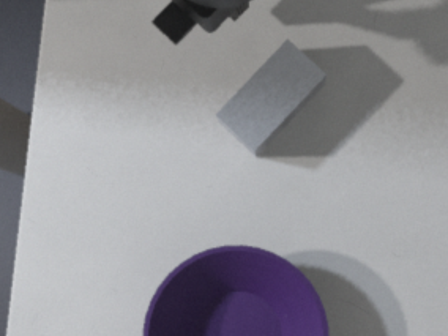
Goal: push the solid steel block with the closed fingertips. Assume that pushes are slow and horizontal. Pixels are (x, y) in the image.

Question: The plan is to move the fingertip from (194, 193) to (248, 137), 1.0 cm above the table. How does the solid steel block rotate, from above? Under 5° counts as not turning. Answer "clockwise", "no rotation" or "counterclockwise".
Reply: no rotation
